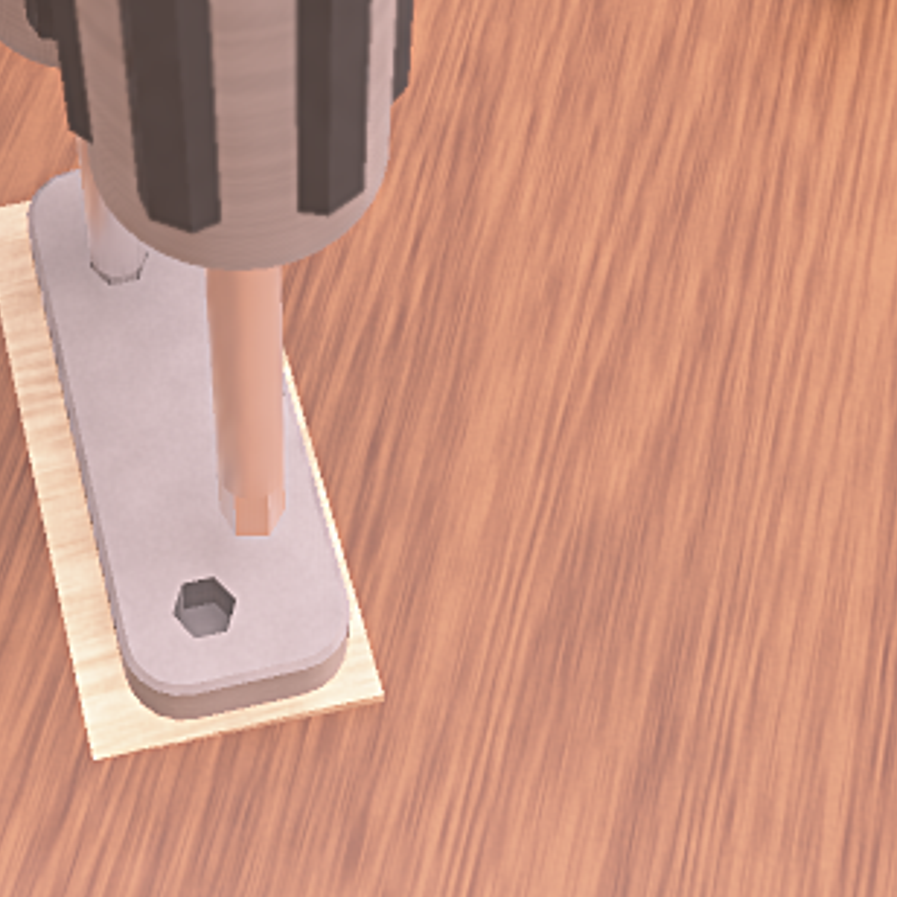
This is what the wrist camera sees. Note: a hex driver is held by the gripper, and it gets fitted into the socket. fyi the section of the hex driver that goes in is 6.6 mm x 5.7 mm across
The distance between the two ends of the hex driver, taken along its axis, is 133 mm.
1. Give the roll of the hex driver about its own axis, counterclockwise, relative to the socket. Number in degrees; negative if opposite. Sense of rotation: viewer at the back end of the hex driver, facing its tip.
-13

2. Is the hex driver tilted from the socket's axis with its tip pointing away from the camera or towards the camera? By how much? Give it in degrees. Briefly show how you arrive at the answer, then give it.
Tip at (252, 511)
50 mm back along its center line: (242, 261)
If it were straight, that would be at (250, 284)
The difference has a component of 23.4 px away from the camera
At about 10.55 px/mm, that's 23.4 / 10.55 = 2.2 mm
Its back end leans asin(2.2 / 50) = 3° that way, so its tip points towards the camera
=> Towards, 3°

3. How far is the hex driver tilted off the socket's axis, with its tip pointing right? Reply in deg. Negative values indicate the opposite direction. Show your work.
Tip at (252, 511)
50 mm back along its center line: (242, 261)
If it were straight, that would be at (250, 284)
The difference has a component of 7.2 px left
At about 11.75 px/mm, that's 7.2 / 11.75 = 0.6 mm
Its back end leans asin(0.6 / 50) = 1° that way, so its tip points right
=> 1

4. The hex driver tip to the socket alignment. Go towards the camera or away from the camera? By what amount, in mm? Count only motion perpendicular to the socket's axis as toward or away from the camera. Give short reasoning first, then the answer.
Tip at (252, 511), socket at (204, 607)
Gap along the axis ≈ 20.9 mm
Pushed straight in, it lands at (252, 585)
Its miss has a component of 21.6 px away from the camera
Scale that way ≈ 9.04 px/mm
Offset = 21.6 / 9.04 = 2.4 mm
=> Towards, 2.4 mm
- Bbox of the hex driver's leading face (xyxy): [221, 484, 283, 538]
